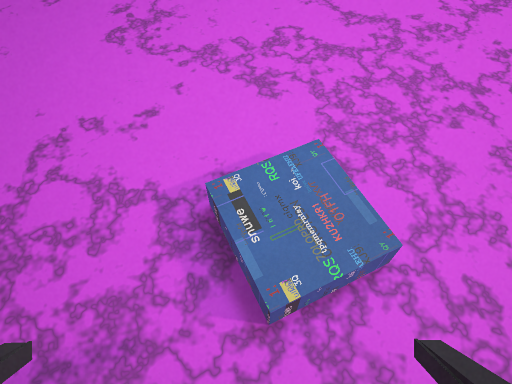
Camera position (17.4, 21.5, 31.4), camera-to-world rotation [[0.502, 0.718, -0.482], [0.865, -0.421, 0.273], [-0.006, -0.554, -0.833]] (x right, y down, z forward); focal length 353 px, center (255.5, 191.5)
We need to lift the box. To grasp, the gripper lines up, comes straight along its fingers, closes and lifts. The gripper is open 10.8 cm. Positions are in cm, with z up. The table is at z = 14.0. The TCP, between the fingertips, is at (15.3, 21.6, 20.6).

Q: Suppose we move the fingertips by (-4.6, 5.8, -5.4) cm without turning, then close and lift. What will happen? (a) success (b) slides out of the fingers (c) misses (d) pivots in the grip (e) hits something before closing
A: a
